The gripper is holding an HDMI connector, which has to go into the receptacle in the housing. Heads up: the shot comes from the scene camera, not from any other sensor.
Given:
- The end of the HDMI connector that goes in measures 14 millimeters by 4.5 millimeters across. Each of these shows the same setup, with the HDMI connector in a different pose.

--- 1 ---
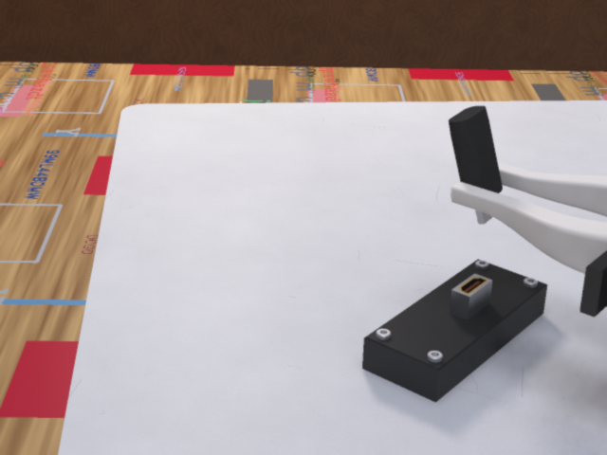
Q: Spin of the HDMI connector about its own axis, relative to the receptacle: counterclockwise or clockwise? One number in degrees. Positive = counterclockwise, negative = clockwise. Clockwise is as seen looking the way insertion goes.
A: 0
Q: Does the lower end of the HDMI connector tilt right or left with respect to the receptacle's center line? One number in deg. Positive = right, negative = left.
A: +16
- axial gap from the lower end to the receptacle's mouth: 27.1 mm

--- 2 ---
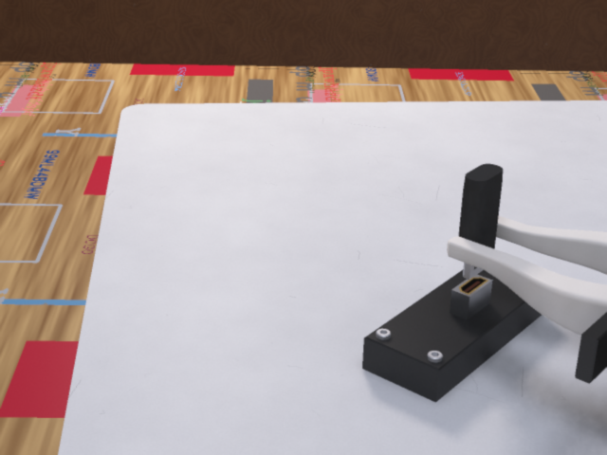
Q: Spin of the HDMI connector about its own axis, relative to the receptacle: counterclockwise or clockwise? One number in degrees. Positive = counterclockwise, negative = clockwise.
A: 0
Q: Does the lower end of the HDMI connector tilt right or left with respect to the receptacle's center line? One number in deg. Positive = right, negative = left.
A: 0
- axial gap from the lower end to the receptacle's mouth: 6.1 mm

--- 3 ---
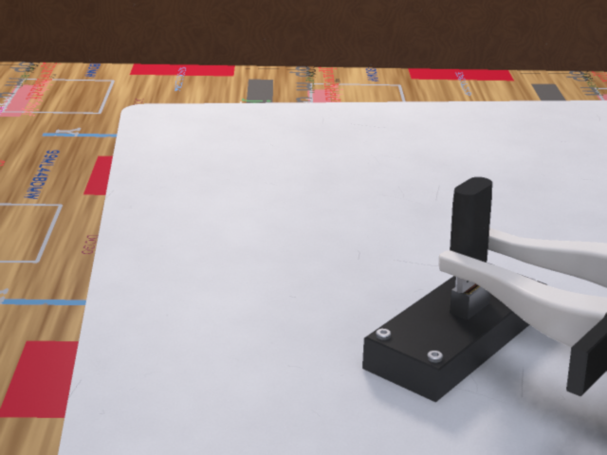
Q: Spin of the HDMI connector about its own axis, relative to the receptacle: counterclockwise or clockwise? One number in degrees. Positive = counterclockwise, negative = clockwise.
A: 0
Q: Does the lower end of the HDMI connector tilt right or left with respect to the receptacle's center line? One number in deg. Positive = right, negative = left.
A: +2
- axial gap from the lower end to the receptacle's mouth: 1.5 mm

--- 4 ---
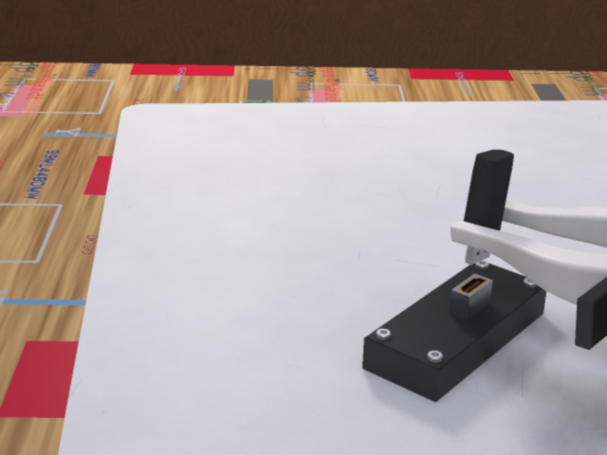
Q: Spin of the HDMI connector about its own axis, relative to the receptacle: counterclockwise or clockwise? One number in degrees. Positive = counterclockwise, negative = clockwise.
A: -3
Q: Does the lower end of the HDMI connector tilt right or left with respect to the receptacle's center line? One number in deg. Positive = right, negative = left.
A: -4
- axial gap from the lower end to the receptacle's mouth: 12.7 mm

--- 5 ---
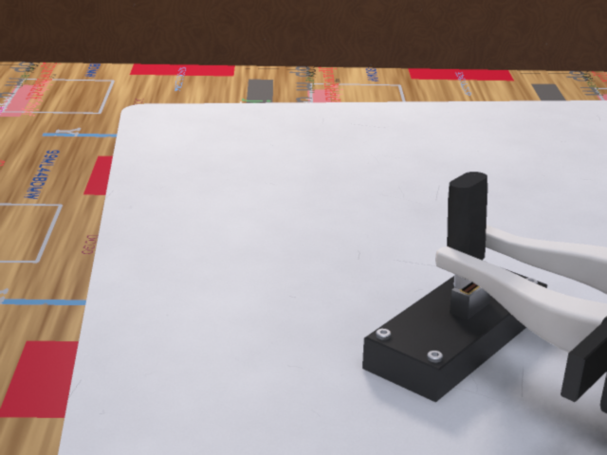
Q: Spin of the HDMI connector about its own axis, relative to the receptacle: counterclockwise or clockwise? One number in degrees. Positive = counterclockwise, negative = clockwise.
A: 0
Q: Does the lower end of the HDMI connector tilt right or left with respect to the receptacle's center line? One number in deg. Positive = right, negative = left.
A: +4
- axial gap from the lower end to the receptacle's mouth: 4.0 mm

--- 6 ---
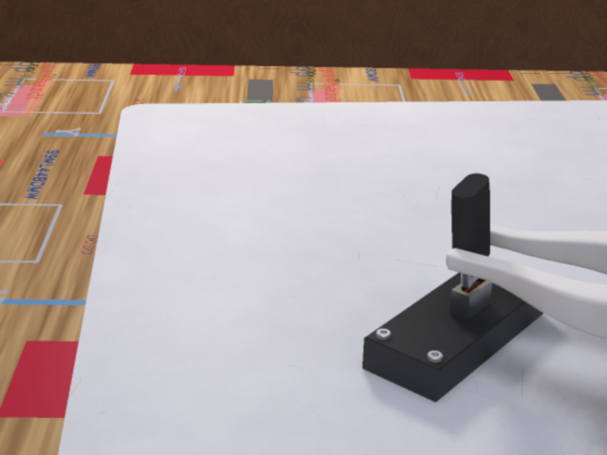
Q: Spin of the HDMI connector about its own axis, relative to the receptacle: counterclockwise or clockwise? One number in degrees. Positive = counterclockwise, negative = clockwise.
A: +3
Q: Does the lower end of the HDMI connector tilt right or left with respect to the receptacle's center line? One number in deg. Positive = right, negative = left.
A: +5
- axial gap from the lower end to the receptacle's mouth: 3.9 mm
